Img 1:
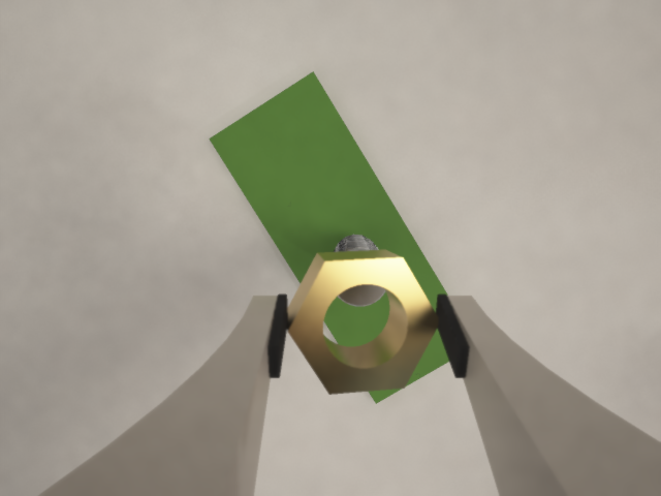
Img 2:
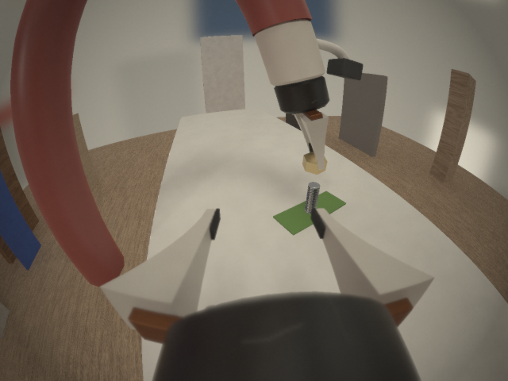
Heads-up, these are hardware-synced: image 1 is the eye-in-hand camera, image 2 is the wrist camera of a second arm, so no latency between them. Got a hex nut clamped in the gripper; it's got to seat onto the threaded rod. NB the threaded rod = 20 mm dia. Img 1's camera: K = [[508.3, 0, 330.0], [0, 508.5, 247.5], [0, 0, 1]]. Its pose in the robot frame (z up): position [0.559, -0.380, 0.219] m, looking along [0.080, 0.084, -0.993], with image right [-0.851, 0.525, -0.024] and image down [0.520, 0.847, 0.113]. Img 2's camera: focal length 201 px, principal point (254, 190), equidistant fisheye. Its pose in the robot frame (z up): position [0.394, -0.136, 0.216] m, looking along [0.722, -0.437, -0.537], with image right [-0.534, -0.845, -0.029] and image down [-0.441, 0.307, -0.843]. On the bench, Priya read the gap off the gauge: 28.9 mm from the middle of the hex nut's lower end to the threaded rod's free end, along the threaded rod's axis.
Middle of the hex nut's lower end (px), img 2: (313, 167)
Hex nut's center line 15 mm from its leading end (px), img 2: (315, 159)
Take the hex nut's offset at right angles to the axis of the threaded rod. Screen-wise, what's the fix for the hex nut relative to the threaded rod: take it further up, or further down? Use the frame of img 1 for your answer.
Take it further up on the screen.
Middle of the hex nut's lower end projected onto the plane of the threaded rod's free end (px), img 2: (311, 183)
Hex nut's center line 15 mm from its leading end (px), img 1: (364, 324)
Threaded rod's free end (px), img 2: (314, 184)
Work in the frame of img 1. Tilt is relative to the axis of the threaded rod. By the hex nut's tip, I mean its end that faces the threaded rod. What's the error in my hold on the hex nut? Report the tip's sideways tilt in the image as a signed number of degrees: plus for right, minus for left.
-9°
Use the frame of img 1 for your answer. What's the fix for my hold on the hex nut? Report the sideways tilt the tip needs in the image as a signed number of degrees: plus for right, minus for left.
9°
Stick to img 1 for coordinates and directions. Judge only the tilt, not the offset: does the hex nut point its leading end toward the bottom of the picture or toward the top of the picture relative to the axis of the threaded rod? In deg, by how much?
0°
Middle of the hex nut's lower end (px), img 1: (352, 309)
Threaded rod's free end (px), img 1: (359, 278)
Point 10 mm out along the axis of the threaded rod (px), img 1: (361, 283)
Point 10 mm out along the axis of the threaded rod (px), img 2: (315, 179)
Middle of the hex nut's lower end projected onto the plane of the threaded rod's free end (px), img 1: (351, 289)
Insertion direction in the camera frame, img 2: [0.03, 0.84, 0.54]
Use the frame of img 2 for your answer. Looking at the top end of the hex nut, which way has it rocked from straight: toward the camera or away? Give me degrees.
Toward the camera, 9°
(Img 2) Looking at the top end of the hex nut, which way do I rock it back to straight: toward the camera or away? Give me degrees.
Away from the camera, 9°
